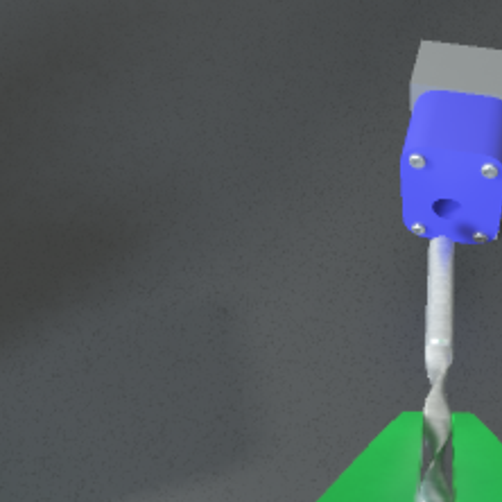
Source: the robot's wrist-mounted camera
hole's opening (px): (448, 209)
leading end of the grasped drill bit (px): (441, 243)
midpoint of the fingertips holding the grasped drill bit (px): (437, 418)
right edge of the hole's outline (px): (463, 212)
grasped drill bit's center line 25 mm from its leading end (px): (440, 307)
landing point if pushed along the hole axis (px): (447, 214)

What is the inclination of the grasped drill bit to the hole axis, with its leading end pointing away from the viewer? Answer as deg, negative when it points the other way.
7

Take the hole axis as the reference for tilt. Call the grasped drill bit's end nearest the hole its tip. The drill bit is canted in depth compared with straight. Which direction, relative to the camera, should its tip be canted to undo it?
Toward the camera

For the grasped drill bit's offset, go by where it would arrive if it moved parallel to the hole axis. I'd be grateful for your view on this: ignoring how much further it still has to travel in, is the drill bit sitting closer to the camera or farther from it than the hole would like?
farther

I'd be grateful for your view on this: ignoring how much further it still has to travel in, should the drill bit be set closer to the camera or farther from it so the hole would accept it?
closer
